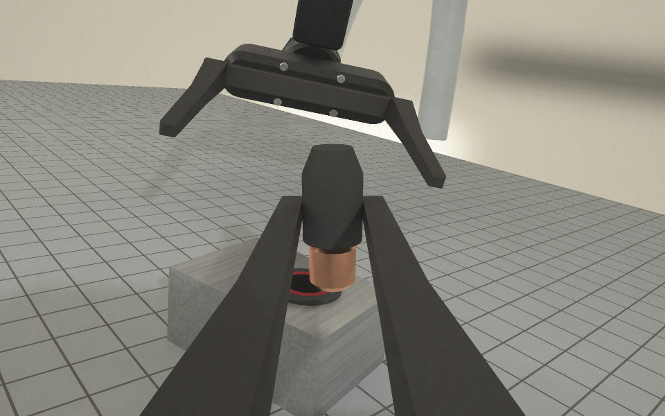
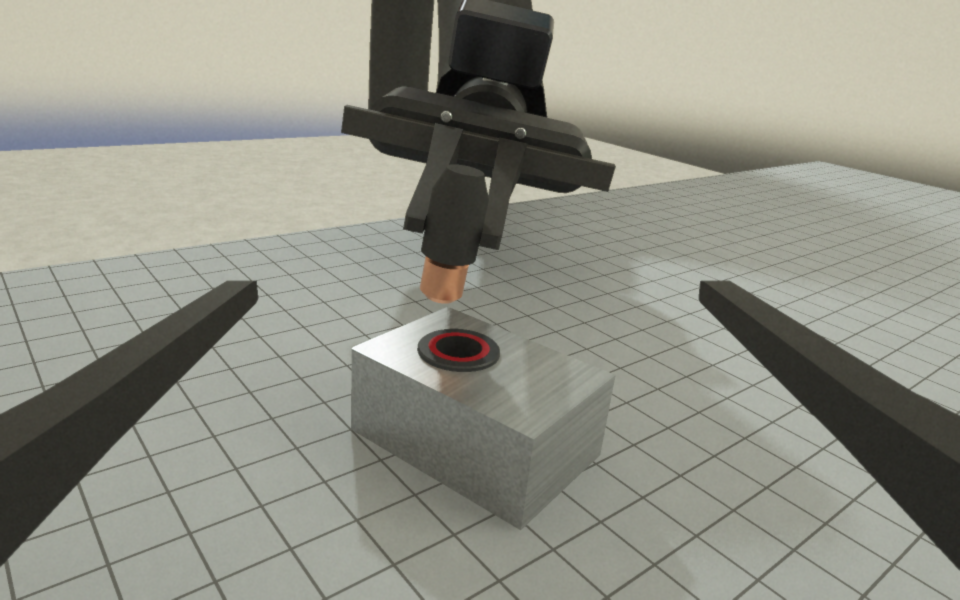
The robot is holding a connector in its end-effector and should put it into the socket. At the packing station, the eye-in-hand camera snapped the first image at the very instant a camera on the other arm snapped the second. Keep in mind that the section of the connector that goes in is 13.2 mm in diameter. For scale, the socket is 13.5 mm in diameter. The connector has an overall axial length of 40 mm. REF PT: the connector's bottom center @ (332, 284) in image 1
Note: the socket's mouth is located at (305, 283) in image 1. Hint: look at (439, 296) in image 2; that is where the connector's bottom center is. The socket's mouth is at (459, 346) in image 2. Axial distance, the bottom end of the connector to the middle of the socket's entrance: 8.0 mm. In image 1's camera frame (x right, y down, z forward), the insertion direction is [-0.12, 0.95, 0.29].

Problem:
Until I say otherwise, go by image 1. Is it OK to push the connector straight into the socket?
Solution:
No. Swing the connector's top 7 degrees right, pivoting on its bottom. Shift the connector 8 mm left and 16 mm away from the camera. Then push it straight in.
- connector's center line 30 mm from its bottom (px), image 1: (332, 182)
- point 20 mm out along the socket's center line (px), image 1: (311, 224)
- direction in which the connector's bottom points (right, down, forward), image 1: [0.00, 0.96, 0.29]
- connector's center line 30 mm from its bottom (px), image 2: (458, 202)
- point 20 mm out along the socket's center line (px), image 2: (464, 282)
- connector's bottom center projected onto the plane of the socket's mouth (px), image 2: (438, 320)
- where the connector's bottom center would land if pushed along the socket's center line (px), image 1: (329, 309)
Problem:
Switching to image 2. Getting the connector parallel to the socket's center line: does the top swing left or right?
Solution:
left
